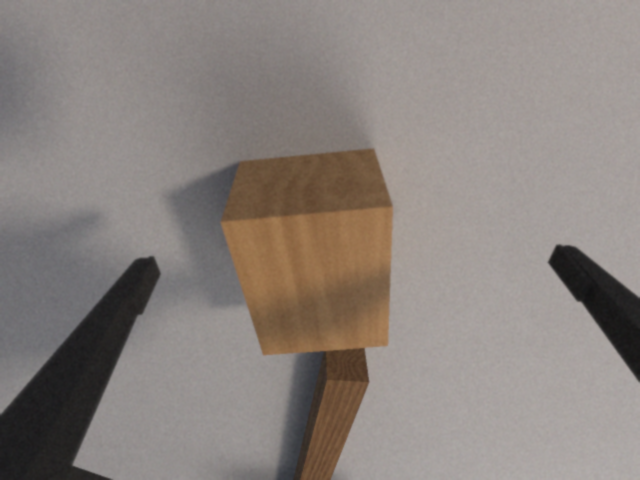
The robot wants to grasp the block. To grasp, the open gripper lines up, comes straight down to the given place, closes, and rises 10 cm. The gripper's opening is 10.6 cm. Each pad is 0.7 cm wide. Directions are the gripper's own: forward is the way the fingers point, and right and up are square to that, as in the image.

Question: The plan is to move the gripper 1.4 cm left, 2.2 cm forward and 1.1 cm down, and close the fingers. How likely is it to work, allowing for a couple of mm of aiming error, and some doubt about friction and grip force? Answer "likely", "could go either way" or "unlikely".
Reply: likely

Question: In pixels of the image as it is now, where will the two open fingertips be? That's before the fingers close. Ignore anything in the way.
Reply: [146, 244] and [463, 235]

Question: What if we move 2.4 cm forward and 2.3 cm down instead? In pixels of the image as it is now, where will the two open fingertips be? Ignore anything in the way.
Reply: [198, 267] and [492, 258]

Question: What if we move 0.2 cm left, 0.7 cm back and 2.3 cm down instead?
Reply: [168, 340] and [529, 330]

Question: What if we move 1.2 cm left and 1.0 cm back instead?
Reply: [97, 294] and [525, 281]
